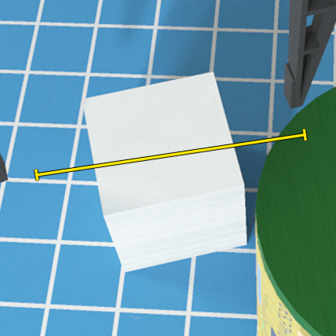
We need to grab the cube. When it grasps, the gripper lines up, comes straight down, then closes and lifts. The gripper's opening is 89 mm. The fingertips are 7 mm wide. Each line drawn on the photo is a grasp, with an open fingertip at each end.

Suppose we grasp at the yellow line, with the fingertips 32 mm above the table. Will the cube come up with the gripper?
Yes.
